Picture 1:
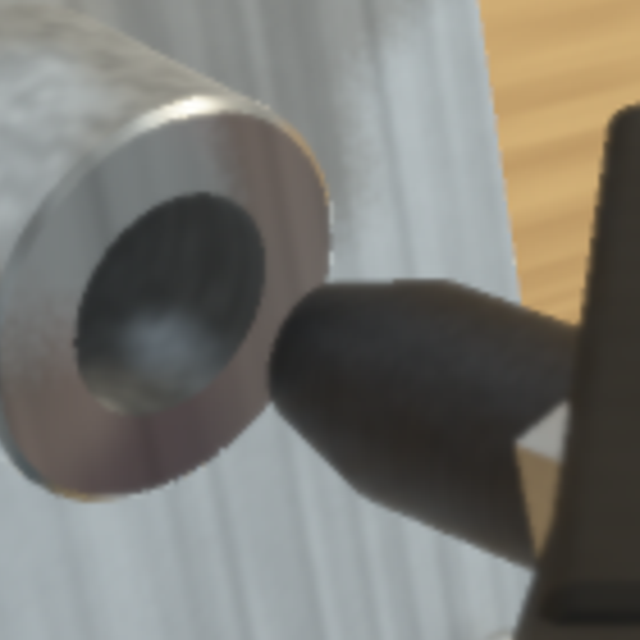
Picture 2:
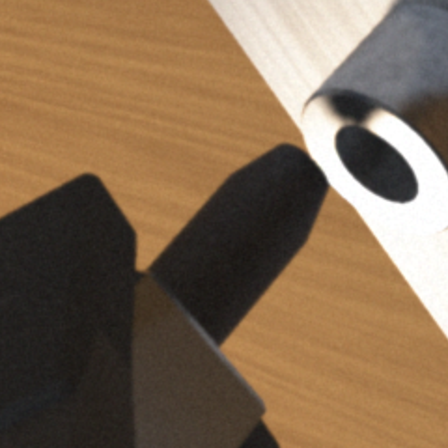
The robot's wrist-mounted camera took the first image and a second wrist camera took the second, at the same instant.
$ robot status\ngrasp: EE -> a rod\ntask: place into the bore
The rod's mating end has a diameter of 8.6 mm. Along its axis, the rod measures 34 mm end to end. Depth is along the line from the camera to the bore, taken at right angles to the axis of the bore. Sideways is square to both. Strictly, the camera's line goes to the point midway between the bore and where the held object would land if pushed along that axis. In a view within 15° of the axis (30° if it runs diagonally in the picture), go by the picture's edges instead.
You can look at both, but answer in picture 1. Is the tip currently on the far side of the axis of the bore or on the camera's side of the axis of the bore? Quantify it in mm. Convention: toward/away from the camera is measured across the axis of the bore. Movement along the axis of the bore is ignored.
5 mm to the far side
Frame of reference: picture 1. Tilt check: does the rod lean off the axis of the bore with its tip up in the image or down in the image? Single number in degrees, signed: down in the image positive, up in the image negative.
6
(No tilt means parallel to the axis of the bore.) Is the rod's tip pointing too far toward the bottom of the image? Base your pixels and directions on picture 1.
Yes
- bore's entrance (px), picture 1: (172, 303)
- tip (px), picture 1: (322, 353)
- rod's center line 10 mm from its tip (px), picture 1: (509, 428)
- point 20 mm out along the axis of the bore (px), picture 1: (523, 515)
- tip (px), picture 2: (303, 166)
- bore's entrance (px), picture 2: (375, 165)
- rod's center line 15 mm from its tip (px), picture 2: (193, 295)
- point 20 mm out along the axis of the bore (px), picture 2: (233, 332)
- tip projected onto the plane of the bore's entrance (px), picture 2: (327, 139)
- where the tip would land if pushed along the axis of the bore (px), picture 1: (265, 320)
